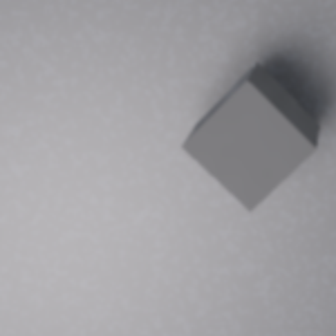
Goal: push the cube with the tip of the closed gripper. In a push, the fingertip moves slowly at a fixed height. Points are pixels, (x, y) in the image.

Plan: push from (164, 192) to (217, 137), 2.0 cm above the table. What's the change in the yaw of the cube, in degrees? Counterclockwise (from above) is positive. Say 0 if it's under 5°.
-44
